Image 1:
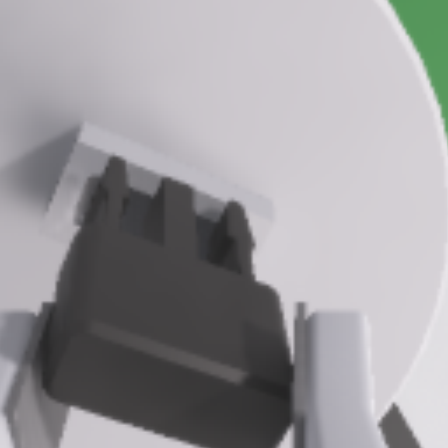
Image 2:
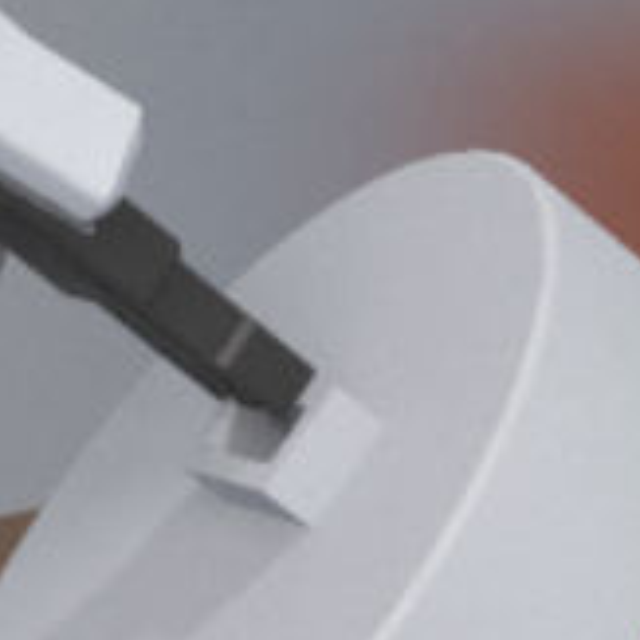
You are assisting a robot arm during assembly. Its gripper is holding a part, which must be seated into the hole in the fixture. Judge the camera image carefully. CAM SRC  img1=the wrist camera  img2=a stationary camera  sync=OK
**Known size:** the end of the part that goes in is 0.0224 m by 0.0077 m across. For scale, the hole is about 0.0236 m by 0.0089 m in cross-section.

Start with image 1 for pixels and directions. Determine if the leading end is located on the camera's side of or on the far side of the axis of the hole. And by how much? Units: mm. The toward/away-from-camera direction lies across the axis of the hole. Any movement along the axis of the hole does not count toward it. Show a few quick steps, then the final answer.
Image 1: leading end at x=167, y=202, hole at x=155, y=227
Image 2: leading end at x=266, y=385, hole at x=254, y=427
Let g be the gap along the axis, d the offset away from image 1's camera, and s the offset to the right in image 1
s ≈ 1.1 mm
In image 1 it looks -3.9 mm out along the axis: 0.42 g + 0.91 d - 0.01 s = -3.9
In image 2 it looks 2.0 mm out along the axis: 0.94 g - 0.13 d - 0.32 s = 2.0
Solving: g = 1.8 mm, d = -5.1 mm
So: 5.1 mm to the camera's side

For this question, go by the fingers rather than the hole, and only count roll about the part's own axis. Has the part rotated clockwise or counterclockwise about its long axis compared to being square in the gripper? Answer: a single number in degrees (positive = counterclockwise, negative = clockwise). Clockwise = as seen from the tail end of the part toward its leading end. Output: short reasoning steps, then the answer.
Across its leading end, its midline runs from x=101, y=177 to x=232, y=226
Square in the fingers, that would run from x=96, y=207 to x=239, y=197
So it's rolled about 27° clockwise
So: -27
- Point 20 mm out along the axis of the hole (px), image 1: x=143, y=292
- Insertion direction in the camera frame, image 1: [-0.06, -0.51, 0.86]
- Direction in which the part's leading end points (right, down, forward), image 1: [-0.13, -0.53, 0.84]
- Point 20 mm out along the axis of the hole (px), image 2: x=135, y=335
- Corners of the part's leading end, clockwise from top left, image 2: x=250, y=352, x=318, y=370, x=283, y=421, x=217, y=400
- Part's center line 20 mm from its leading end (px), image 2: x=152, y=294
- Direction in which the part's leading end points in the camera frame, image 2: [0.74, 0.54, 0.40]
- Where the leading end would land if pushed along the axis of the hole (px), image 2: x=277, y=394
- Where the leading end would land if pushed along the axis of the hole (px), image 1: x=168, y=197
